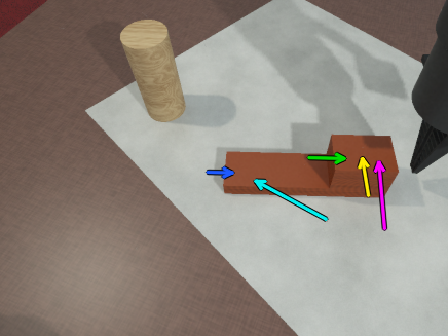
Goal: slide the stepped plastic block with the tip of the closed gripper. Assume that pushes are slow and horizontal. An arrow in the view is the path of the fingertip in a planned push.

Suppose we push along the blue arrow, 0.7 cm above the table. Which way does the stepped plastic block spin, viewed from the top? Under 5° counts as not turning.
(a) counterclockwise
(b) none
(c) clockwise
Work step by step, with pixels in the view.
The push goes from (207, 172) to (232, 172).
In the view, it goes mostly right.
The center of mass is at (326, 169). Projected to the push's height, it's at (324, 175).
The push's line passes through the center of mass.
Pushing right, through the center of mass, slides it with almost no turn.
Answer: b
